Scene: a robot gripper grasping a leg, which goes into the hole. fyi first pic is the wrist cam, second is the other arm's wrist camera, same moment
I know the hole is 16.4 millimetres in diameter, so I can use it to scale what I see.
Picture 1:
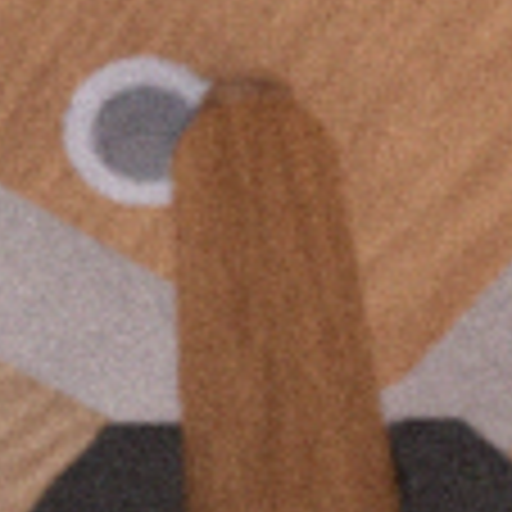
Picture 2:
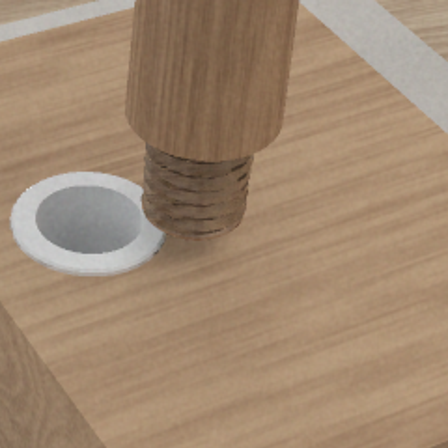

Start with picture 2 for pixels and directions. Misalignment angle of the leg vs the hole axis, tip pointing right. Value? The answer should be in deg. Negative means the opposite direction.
0

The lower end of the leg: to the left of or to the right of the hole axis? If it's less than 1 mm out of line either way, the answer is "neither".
right

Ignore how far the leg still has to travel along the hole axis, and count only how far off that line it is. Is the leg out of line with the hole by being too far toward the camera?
Yes

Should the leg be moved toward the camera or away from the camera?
away from the camera
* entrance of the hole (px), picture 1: (146, 134)
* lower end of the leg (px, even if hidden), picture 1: (248, 117)
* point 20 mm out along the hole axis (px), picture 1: (143, 202)
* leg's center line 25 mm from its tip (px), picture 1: (258, 203)
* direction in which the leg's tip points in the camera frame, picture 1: [0.00, -0.43, 0.90]
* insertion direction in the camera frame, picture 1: [-0.01, -0.43, 0.90]
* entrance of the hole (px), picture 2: (89, 218)
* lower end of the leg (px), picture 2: (192, 209)
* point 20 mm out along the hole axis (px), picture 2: (95, 108)
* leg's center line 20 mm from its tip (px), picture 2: (205, 95)
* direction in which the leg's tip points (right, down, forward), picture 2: [-0.05, 0.67, 0.74]
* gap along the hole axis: 4.4 mm
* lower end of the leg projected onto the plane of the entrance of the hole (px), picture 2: (190, 231)
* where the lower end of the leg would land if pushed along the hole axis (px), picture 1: (247, 104)
